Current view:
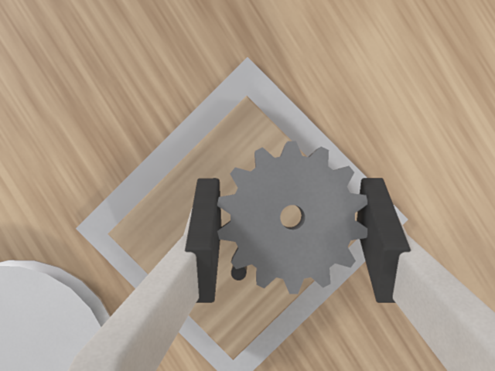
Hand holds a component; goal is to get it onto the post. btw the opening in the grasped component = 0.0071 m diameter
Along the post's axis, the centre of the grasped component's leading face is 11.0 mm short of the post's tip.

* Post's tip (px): (238, 272)
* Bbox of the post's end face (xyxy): [230, 265, 246, 280]
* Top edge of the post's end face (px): (238, 264)
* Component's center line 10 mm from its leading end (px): (292, 217)
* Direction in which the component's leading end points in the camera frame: [0.00, 0.01, 1.00]
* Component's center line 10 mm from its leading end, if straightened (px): (291, 218)
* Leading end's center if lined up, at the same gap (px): (237, 279)
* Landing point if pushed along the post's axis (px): (287, 212)
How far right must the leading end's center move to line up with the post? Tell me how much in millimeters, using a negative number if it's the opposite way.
-16
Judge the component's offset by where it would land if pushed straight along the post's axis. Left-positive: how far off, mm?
-16 mm
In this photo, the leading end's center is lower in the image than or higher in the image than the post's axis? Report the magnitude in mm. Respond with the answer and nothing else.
Higher, 20 mm
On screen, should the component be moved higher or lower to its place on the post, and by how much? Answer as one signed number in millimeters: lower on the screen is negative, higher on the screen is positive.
-20 mm
